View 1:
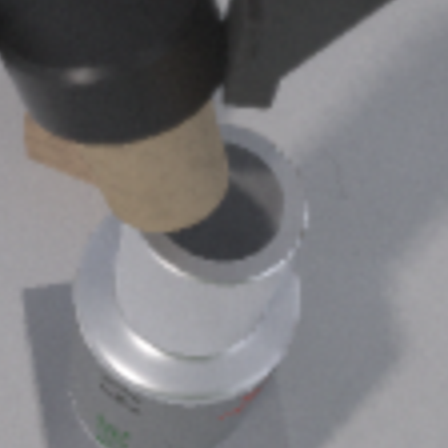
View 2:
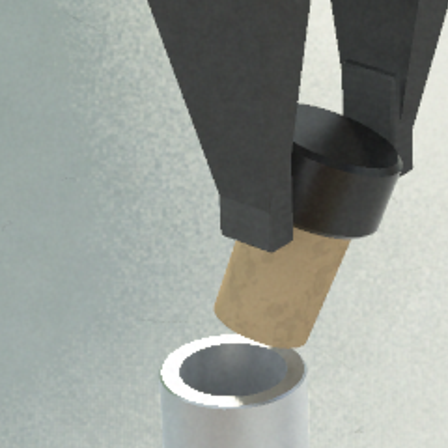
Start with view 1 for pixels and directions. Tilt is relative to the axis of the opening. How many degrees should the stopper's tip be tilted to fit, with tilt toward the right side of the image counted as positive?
-20°
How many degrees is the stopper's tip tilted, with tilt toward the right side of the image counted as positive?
20°
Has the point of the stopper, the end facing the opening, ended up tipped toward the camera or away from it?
Toward the camera
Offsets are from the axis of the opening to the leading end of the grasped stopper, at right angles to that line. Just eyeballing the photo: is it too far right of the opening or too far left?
It's too far left.
